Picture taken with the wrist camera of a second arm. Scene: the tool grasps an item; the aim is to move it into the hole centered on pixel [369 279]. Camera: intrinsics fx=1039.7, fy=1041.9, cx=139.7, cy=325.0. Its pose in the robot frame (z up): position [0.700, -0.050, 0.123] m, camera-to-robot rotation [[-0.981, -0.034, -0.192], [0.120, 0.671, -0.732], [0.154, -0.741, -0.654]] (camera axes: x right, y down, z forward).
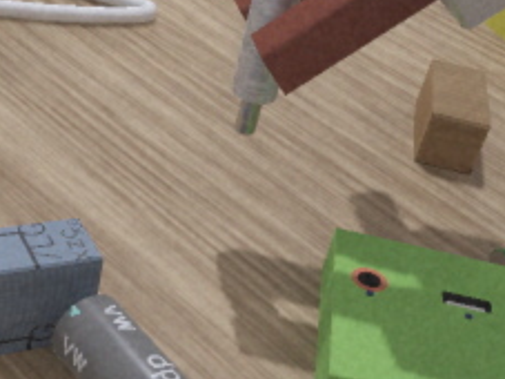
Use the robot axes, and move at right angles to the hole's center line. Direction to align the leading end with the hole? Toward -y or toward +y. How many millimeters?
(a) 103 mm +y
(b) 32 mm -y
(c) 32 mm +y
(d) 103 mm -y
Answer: c
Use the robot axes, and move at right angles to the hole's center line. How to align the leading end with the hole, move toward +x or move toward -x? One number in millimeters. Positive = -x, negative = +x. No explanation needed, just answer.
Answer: 31
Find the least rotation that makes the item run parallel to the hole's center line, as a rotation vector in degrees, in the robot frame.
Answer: [-2, 1, 0]
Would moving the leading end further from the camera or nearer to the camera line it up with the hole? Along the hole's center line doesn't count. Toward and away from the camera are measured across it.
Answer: Nearer
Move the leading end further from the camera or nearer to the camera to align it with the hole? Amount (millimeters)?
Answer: 17 mm nearer
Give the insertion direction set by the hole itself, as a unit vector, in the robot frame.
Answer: [0.00, 0.00, -1.00]
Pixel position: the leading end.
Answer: (244, 132)
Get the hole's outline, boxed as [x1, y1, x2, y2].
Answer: [357, 271, 381, 287]
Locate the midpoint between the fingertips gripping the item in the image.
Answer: (257, 42)
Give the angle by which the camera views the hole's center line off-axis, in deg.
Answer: 55
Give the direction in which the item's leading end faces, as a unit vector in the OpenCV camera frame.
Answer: [-0.16, 0.76, 0.63]
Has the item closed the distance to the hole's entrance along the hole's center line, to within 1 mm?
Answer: No
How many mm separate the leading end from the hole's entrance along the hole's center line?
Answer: 20 mm
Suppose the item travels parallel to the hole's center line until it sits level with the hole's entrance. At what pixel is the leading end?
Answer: (227, 197)
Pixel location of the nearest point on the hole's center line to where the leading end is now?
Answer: (394, 214)
